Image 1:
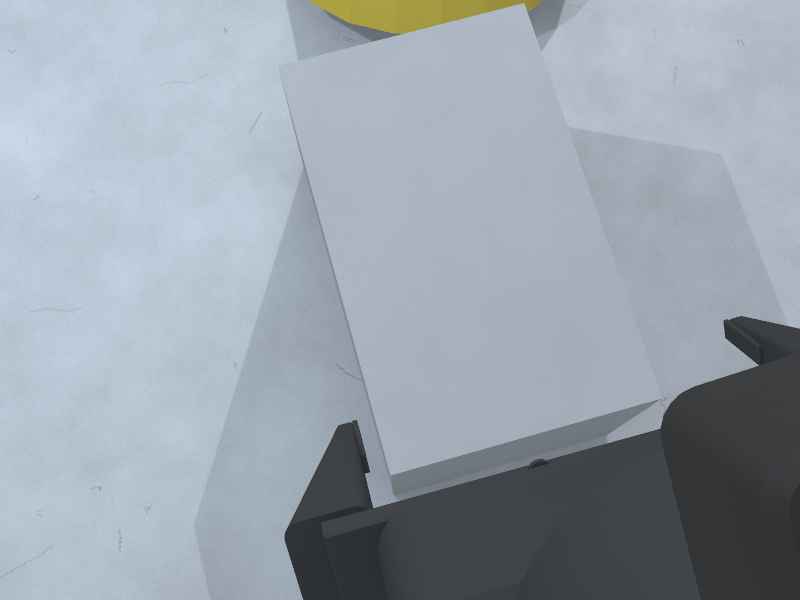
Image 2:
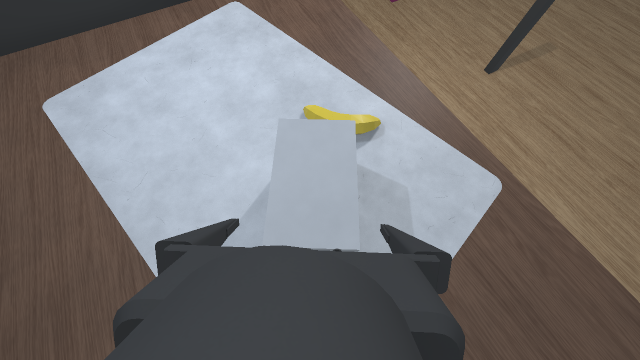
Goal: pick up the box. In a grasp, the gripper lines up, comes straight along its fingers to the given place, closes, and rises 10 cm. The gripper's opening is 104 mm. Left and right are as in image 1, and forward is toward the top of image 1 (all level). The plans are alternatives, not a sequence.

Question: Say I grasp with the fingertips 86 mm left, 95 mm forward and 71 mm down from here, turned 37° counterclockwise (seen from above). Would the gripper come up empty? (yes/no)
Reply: yes

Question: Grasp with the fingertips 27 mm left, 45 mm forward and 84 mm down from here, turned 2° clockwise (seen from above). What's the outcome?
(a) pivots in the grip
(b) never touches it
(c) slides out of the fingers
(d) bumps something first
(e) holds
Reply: d

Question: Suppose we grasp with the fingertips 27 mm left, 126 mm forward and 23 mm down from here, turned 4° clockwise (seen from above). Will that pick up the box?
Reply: No.

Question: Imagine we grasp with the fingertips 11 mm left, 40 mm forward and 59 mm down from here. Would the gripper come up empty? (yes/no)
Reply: no

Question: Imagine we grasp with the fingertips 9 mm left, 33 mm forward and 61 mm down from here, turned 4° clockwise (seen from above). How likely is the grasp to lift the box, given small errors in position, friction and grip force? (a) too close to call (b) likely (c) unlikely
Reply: b

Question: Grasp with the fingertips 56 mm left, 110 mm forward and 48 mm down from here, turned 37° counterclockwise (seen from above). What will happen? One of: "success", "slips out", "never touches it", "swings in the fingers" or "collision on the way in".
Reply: never touches it

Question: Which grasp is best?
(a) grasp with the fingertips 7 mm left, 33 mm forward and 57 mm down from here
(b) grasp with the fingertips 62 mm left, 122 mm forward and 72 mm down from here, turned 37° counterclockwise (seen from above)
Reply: (a)

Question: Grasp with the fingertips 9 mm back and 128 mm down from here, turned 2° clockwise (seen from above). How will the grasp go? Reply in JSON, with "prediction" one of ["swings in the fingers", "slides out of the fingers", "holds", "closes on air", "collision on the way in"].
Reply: {"prediction": "slides out of the fingers"}

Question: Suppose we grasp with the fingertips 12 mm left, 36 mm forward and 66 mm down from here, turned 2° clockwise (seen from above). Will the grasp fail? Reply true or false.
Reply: false

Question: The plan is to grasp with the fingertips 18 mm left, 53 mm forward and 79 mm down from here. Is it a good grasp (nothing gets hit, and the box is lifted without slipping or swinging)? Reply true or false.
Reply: true
